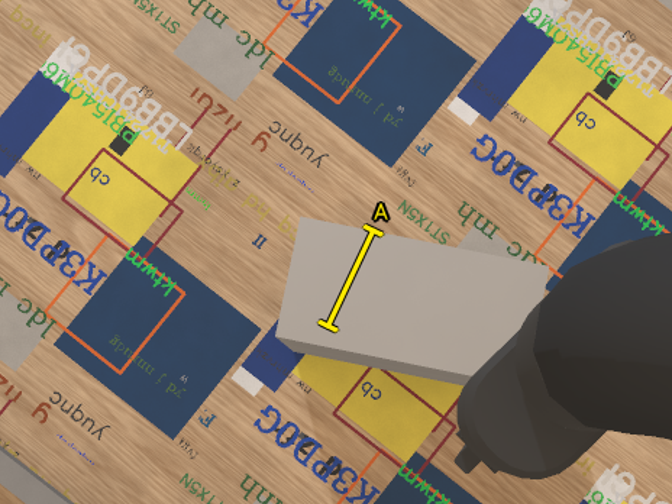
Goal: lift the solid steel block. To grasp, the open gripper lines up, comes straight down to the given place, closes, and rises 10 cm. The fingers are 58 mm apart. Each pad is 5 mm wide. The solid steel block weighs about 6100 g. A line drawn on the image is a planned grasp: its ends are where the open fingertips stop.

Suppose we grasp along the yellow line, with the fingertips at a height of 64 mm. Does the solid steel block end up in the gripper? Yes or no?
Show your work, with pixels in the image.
Open fingertips: (328, 326) and (373, 230)
Way in: a finger hits the solid steel block at (319, 321).
Answer: No
